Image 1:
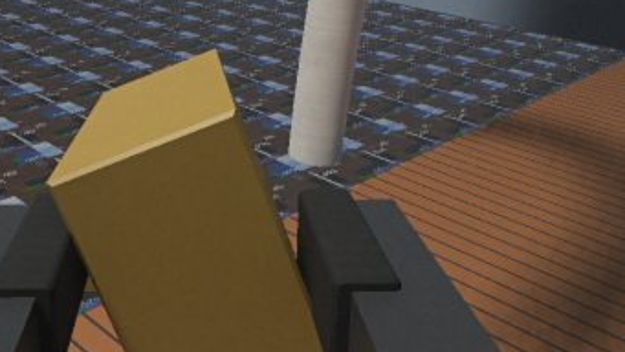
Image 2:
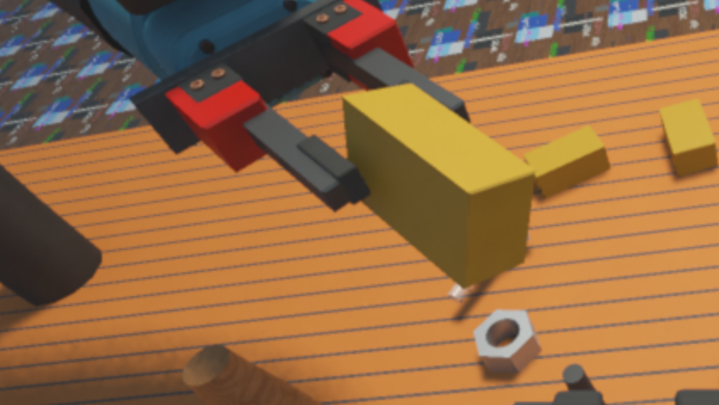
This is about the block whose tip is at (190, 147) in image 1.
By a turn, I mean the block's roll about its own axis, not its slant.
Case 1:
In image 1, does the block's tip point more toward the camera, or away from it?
Away
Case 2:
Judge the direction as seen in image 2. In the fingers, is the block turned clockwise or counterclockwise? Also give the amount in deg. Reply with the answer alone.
Clockwise, 21°
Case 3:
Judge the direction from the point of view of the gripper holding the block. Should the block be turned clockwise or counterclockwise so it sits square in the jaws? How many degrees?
Clockwise, 21°
